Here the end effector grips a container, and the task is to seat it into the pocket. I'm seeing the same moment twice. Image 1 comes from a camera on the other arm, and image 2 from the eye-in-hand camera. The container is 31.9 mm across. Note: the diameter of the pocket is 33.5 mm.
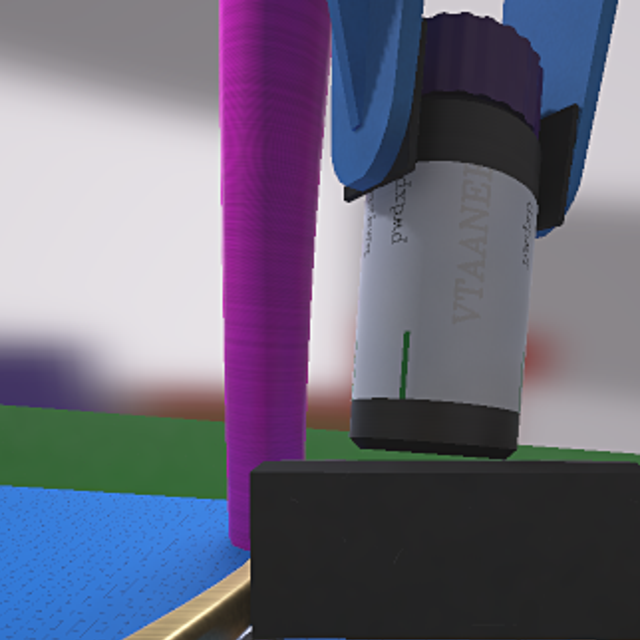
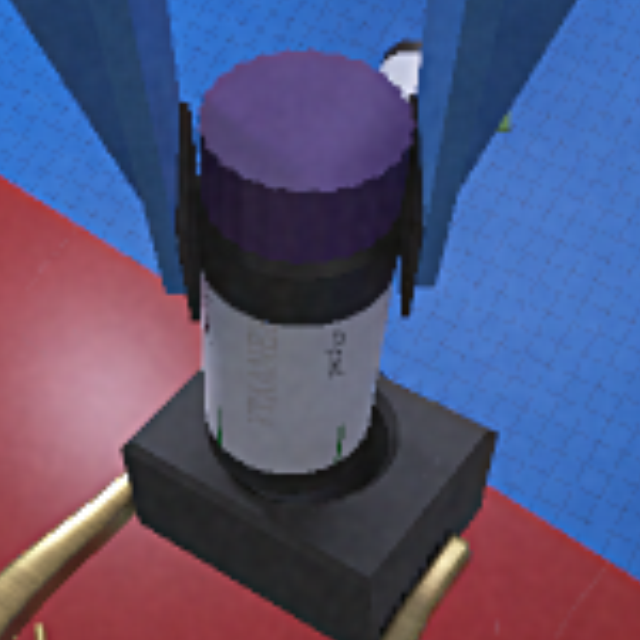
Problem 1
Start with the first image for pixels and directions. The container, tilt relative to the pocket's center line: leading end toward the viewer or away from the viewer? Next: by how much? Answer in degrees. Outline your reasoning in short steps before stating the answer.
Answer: Leading end at (432, 454)
50 mm back along its center line: (452, 188)
If it were straight, that would be at (432, 188)
The difference has a component of 0.5 px toward the viewer
At about 2.69 px/mm, that's 0.5 / 2.69 = 0.2 mm
Its back end leans asin(0.2 / 50) = 0° that way
Answer: 0°
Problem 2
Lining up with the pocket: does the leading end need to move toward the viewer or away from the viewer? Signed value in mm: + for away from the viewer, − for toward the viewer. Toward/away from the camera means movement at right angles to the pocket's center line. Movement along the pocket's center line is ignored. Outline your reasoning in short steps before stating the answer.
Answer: The first image: leading end at (432, 454), pocket at (446, 460)
The second image: leading end at (286, 434), pocket at (307, 432)
Let g be the gap along the axis, d the offset away from the first image's camera, and s the offset to the right in the first image
s ≈ -2.6 mm
In the first image it looks 1.2 mm out along the axis: 1.0 g + 0.01 d = 1.2
In the second image it looks -0.3 mm out along the axis: 0.66 g + 0.62 d - 0.42 s = -0.3
Solving: g = 1.2 mm, d = -3.6 mm
Answer: 3.6
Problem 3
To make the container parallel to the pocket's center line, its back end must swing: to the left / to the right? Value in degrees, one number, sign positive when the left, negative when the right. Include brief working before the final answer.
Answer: Leading end at (432, 454)
50 mm back along its center line: (452, 188)
If it were straight, that would be at (432, 188)
The difference has a component of 20.0 px to the right
At about 5.32 px/mm, that's 20.0 / 5.32 = 3.8 mm
Its back end leans asin(3.8 / 50) = 4° that way, so its leading end points to the left
Answer: 4
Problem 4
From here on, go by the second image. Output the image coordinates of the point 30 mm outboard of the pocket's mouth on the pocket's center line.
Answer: (306, 319)
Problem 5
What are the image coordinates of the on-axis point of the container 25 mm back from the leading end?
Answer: (291, 346)
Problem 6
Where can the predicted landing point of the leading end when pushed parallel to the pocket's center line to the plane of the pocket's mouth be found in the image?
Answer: (286, 438)
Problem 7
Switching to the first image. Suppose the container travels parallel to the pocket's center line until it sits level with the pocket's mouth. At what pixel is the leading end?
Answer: (432, 460)
